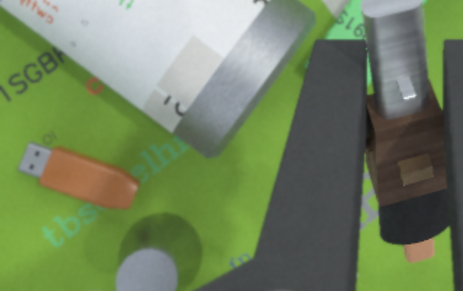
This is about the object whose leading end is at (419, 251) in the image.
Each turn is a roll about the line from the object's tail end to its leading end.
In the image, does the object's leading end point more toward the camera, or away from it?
Away

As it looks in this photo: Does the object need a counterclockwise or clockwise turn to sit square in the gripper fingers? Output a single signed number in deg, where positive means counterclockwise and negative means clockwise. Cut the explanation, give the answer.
-15
